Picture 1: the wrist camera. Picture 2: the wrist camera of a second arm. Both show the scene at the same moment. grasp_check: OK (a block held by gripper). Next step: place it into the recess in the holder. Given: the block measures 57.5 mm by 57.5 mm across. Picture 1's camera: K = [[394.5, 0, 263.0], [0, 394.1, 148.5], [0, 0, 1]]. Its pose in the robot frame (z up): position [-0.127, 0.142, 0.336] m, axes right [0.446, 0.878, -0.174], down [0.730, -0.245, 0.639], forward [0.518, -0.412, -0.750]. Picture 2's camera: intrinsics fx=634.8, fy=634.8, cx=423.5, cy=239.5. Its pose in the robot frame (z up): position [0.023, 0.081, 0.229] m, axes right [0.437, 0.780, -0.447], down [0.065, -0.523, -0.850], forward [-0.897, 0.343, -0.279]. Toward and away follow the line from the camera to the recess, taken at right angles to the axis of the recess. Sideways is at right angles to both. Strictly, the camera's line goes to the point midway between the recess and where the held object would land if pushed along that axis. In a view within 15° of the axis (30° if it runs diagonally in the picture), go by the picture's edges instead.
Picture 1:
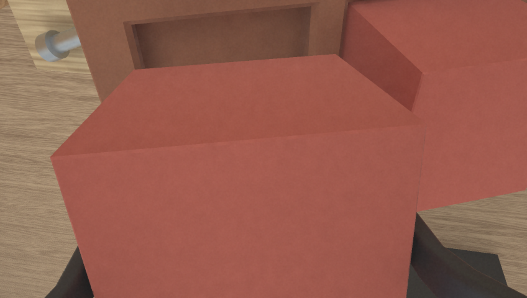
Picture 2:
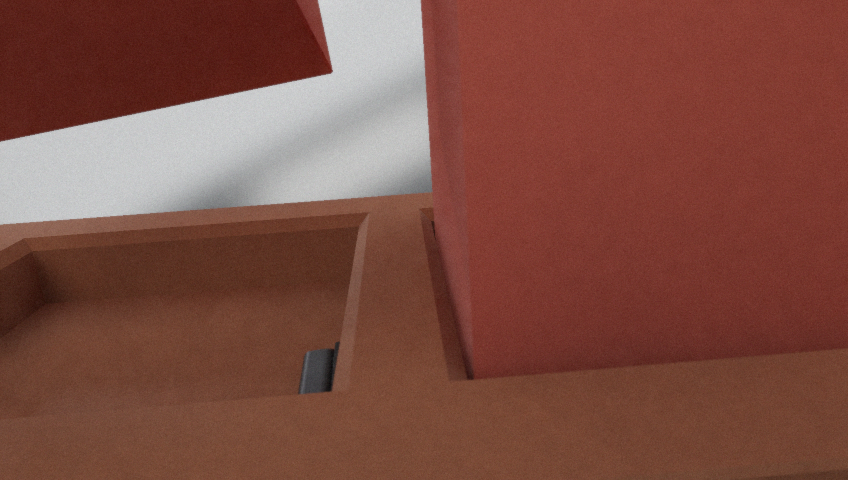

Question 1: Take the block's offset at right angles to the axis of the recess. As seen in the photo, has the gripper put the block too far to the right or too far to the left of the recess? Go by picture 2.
It has put it too far to the left.
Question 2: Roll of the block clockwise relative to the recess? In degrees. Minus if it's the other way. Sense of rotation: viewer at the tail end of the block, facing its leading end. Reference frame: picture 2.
0
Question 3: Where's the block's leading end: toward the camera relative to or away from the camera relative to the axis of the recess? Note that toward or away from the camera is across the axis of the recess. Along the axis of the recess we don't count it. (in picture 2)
Toward
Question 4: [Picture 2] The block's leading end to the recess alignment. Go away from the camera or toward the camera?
Away
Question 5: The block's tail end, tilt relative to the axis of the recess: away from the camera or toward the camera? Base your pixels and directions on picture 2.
Away
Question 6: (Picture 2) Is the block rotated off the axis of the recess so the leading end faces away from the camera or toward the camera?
Toward
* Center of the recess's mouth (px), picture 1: (231, 95)
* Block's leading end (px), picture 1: (244, 152)
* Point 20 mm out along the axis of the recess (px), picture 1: (241, 127)
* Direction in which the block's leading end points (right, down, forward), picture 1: [-0.08, -0.41, 0.91]
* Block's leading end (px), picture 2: (63, 63)
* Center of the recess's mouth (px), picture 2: (131, 288)
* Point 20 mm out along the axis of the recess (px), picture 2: (99, 141)
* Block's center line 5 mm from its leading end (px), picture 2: (53, 21)
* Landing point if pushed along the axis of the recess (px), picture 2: (116, 296)
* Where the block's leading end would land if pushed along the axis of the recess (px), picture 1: (229, 101)
